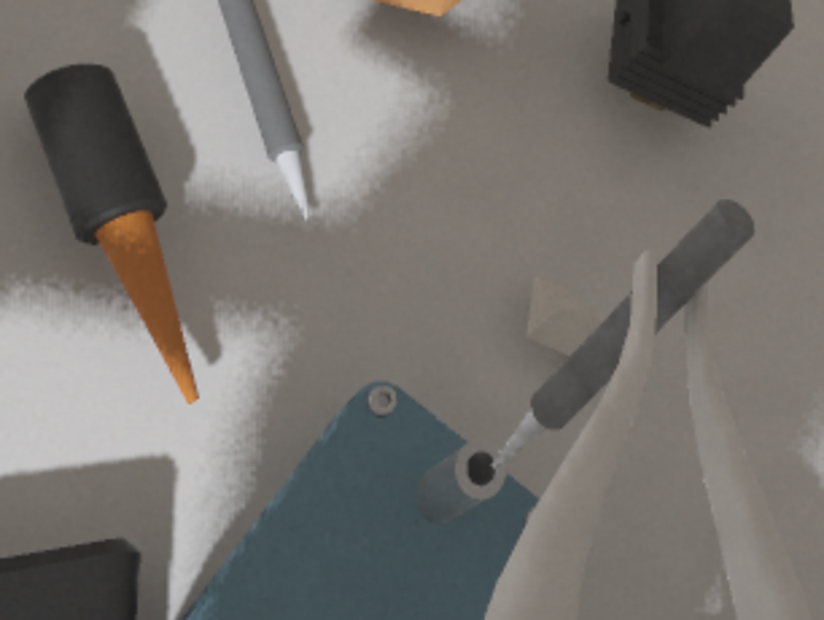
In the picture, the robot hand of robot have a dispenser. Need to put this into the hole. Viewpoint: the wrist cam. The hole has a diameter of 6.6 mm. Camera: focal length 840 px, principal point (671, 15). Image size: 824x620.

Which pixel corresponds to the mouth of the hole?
(481, 468)
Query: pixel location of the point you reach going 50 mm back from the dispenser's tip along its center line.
(639, 317)
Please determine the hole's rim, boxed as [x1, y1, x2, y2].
[466, 451, 495, 486]
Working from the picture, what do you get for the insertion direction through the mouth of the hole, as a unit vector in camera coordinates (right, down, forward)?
[-0.57, 0.59, 0.58]
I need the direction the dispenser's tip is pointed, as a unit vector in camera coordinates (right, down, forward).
[-0.62, 0.73, 0.29]
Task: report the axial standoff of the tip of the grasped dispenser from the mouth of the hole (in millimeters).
0 mm
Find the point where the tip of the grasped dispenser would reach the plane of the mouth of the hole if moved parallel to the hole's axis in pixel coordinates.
(493, 466)
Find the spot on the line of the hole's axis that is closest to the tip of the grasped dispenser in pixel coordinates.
(482, 468)
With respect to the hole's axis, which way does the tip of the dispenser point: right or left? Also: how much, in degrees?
left, 6 degrees
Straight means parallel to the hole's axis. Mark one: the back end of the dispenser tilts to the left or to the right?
right
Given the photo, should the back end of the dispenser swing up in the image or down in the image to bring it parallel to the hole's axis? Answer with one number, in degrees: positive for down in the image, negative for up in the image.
+18
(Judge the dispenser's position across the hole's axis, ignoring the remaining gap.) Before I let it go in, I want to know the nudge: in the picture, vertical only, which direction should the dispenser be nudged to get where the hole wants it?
Down
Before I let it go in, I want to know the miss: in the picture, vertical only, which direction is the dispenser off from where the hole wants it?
Up
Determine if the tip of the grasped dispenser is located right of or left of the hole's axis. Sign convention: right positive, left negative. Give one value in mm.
+3
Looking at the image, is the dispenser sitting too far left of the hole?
No
